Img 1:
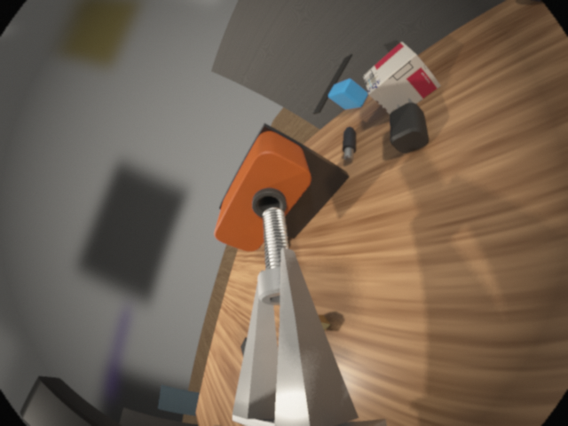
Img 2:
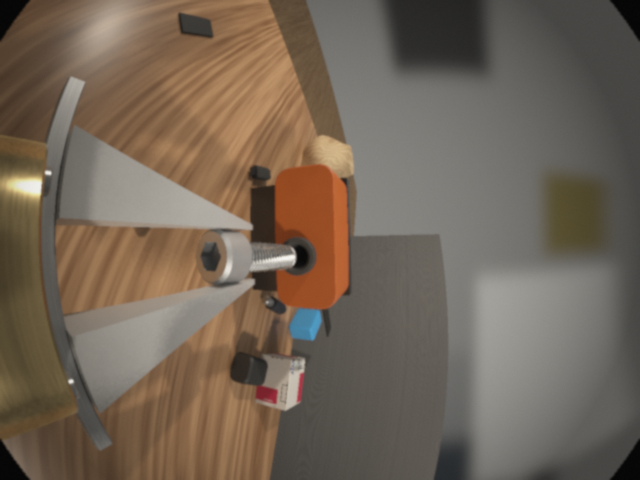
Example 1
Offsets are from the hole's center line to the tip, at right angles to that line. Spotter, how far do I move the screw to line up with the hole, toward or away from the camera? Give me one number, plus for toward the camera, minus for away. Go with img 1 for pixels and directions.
+2 mm
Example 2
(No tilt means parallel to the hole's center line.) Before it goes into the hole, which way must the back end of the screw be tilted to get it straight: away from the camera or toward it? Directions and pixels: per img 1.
The back end must be tilted 6.6° toward the camera.
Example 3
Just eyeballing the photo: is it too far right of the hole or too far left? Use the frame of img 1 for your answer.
It's too far right.
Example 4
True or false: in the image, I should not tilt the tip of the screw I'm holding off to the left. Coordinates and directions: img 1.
True
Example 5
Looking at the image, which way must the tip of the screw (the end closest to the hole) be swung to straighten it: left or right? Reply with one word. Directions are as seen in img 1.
right
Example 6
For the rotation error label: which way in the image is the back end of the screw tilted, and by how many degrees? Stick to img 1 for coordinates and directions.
Right, 3.0°
